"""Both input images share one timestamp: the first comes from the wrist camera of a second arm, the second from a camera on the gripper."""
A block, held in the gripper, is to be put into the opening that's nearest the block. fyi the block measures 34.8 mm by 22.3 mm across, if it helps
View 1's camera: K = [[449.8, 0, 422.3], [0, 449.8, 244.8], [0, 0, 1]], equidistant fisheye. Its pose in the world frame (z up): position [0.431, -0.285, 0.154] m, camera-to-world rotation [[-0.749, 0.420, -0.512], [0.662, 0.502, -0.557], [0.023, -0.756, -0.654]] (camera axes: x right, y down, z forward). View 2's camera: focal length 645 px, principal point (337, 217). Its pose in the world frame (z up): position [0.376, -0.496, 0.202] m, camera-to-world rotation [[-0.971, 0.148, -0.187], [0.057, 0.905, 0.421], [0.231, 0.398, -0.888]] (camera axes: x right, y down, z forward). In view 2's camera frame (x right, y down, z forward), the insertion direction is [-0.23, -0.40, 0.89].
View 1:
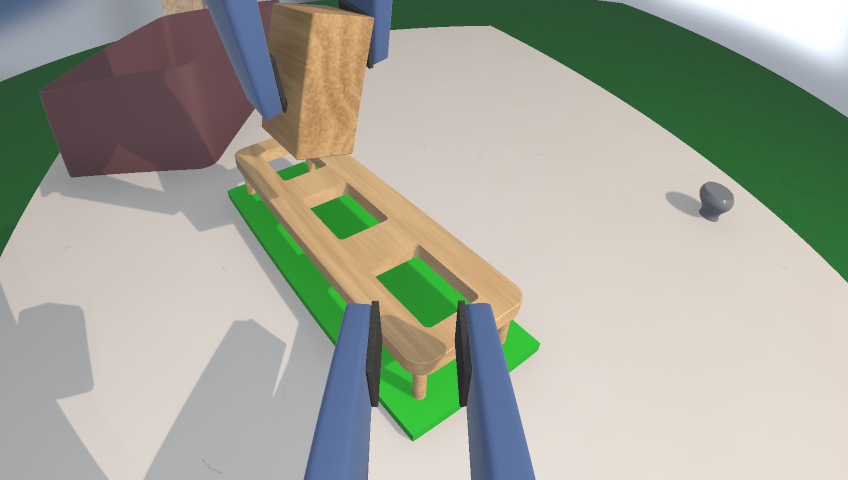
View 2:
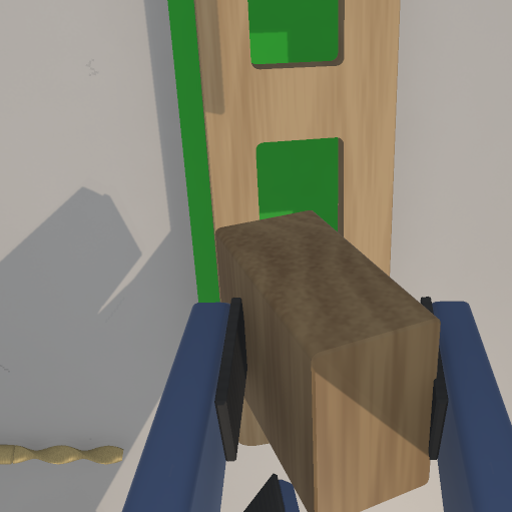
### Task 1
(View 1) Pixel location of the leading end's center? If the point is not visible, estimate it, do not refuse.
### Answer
(304, 139)
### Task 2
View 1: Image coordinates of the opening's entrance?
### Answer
(343, 208)
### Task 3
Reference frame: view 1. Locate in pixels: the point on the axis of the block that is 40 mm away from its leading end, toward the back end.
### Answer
(317, 32)
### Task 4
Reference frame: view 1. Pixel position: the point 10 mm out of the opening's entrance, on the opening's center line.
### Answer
(341, 189)
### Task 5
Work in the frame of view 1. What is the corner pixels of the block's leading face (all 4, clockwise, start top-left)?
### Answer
(262, 127), (310, 122), (352, 153), (297, 160)
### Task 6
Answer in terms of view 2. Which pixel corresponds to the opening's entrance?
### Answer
(301, 202)
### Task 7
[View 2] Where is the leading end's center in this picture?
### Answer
(269, 289)
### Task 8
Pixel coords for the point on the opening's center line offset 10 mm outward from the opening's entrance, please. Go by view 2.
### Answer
(308, 217)
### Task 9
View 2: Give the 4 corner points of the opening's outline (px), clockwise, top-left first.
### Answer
(255, 143), (343, 136), (343, 256), (261, 265)
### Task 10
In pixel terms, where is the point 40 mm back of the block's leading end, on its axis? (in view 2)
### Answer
(353, 396)
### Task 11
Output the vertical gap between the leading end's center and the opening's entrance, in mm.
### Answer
40 mm
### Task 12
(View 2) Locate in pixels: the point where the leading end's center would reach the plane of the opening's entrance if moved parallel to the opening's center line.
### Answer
(249, 217)
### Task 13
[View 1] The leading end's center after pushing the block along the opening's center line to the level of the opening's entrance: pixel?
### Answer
(316, 224)
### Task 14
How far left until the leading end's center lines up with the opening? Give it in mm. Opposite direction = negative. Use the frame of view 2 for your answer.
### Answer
-15
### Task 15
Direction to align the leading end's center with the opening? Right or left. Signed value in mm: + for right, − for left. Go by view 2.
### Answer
15
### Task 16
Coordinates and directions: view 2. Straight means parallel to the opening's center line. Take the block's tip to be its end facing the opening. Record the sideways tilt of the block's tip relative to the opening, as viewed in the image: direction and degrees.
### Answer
Left, 13°
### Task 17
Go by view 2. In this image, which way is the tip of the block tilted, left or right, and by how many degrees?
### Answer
Left, 13 degrees
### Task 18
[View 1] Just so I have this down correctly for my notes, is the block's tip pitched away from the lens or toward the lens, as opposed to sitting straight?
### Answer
Toward
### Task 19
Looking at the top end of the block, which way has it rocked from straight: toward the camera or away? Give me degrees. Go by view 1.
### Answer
Away from the camera, 6°
